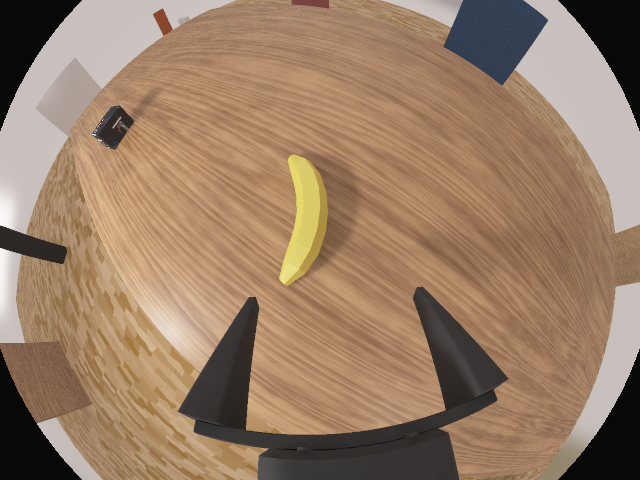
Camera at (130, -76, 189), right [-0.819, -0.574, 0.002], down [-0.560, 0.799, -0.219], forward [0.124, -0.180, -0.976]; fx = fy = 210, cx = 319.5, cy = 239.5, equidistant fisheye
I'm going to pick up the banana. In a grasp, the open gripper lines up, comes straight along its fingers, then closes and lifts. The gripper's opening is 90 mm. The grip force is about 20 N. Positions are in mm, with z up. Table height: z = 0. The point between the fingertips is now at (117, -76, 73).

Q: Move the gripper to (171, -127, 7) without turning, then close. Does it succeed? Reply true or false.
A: true
